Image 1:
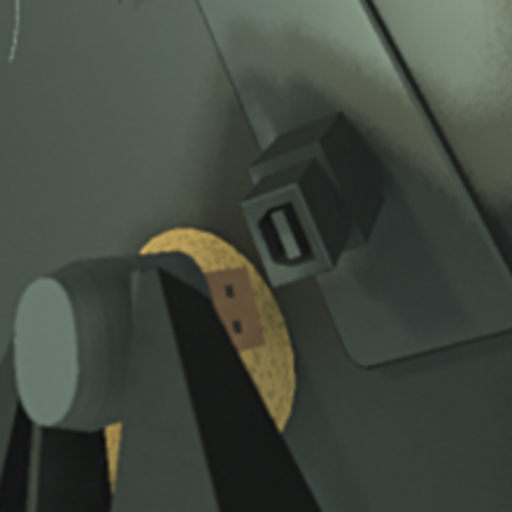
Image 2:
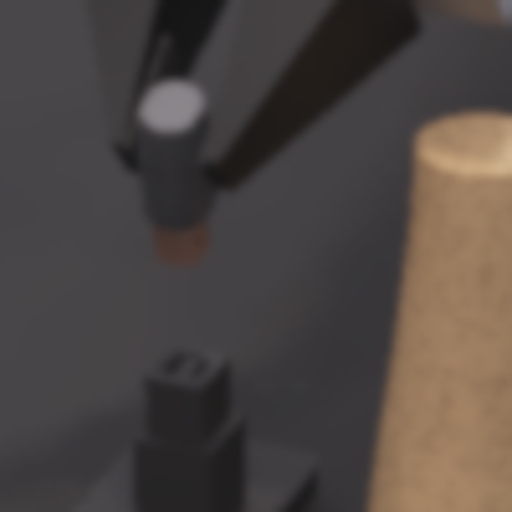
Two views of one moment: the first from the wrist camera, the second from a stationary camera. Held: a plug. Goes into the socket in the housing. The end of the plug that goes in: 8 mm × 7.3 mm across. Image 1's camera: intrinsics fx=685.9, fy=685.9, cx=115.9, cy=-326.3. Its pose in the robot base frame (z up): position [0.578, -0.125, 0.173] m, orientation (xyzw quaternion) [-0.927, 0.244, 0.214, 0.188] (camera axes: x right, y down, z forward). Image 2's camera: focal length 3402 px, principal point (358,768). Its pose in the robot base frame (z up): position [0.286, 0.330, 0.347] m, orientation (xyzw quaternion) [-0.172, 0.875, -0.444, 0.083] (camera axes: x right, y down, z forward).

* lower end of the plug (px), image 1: (236,310)
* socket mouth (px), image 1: (284,236)
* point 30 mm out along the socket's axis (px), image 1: (218,338)
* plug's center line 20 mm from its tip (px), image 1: (142,328)
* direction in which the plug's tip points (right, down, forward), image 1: [0.67, 0.44, 0.60]
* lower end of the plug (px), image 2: (184,250)
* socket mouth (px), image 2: (186,364)
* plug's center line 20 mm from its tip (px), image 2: (177,172)
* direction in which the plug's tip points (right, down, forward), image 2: [0.01, 0.54, 0.84]
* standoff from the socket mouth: 23.1 mm
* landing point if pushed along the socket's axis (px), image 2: (187,365)
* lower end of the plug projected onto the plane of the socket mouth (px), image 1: (283,236)
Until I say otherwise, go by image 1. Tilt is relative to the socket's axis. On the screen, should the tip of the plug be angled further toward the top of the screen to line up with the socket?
Yes
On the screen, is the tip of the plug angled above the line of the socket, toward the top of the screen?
No
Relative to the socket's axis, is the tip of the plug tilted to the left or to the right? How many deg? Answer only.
14° right
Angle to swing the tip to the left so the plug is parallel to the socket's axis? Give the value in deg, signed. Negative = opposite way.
+14
